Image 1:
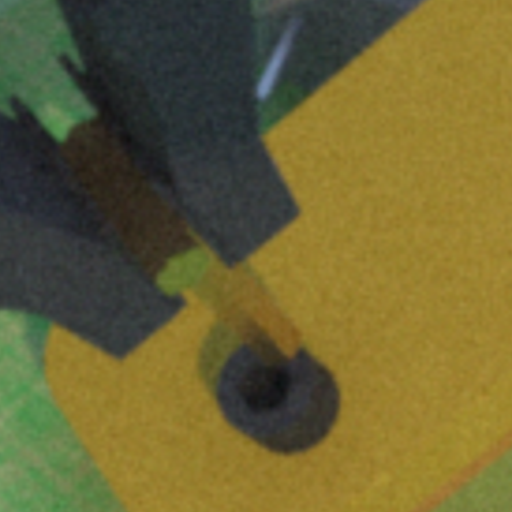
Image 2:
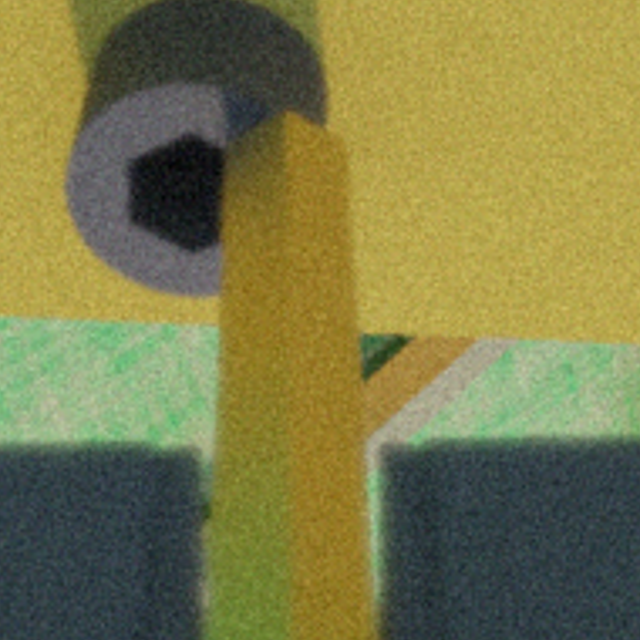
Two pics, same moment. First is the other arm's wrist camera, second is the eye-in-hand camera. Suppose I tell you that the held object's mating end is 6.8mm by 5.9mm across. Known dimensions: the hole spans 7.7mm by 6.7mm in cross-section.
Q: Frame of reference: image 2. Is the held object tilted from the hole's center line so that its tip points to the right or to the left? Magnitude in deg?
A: 3° left
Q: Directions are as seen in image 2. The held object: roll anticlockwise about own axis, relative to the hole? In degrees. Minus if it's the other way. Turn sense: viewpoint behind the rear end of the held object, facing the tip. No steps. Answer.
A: 1
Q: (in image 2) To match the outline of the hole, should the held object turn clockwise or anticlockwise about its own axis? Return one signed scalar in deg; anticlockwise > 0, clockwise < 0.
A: -1
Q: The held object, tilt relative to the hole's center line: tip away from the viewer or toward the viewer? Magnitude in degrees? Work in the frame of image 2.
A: 5° away
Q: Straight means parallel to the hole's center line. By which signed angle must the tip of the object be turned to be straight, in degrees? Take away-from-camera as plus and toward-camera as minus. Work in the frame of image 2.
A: -5°
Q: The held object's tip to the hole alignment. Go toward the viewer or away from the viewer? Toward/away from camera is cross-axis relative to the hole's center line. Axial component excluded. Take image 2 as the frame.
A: Away
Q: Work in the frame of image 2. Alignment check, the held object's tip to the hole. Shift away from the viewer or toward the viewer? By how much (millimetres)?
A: 3.3 mm away
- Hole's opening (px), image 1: (264, 385)
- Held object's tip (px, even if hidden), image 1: (279, 341)
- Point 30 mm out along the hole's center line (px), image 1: (165, 313)
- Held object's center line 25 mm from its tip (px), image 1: (199, 260)
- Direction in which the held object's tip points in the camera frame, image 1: [0.40, 0.37, 0.84]
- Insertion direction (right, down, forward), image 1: [0.41, 0.28, 0.87]
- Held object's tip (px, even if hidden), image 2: (287, 167)
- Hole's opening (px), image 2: (193, 194)
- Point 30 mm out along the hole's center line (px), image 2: (123, 637)
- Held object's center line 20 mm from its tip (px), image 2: (289, 409)
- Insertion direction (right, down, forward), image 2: [0.05, -0.49, 0.87]
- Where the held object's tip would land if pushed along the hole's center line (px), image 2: (288, 152)
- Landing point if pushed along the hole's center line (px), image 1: (282, 344)
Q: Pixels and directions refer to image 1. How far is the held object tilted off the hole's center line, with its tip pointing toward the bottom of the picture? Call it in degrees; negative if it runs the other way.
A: 5
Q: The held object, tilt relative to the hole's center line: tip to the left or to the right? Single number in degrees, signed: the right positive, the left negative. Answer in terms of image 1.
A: 0
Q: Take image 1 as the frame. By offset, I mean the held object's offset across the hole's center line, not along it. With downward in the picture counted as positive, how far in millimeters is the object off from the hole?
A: -5.0 mm
